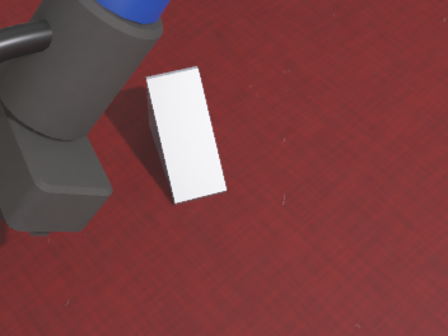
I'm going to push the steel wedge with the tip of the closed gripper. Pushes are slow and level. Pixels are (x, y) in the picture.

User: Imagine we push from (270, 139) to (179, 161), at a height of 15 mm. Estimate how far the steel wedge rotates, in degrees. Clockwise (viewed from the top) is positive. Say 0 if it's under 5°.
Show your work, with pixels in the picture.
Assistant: In the picture, it goes mostly left.
The center of mass is at (182, 130).
The push's line passes below the center of mass.
Pushing left, below the center of mass, turns it clockwise.
Answer: 46
